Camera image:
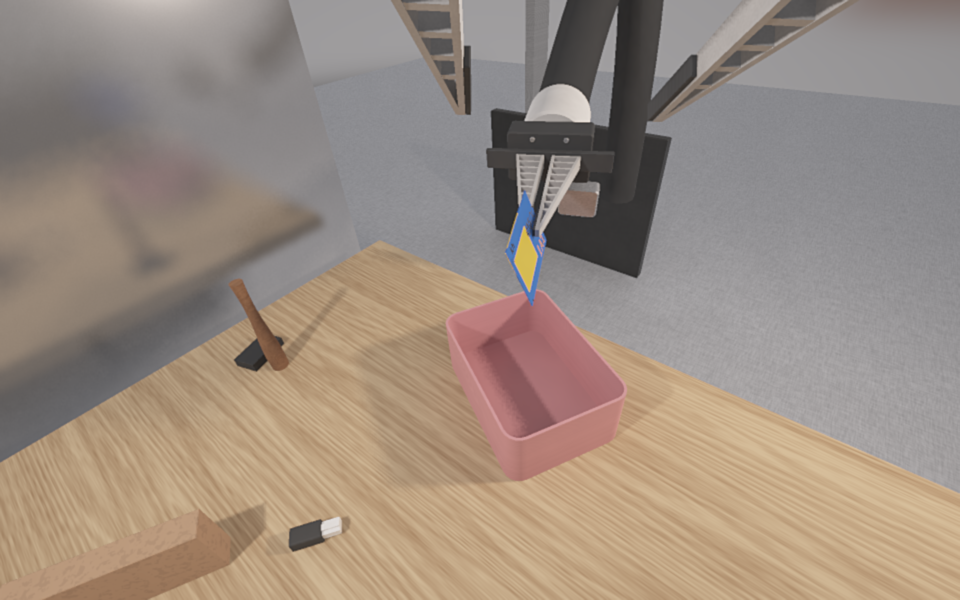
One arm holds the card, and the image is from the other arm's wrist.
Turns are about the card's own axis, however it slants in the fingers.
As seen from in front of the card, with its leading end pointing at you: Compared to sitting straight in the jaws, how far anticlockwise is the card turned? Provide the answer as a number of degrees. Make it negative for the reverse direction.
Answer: 21
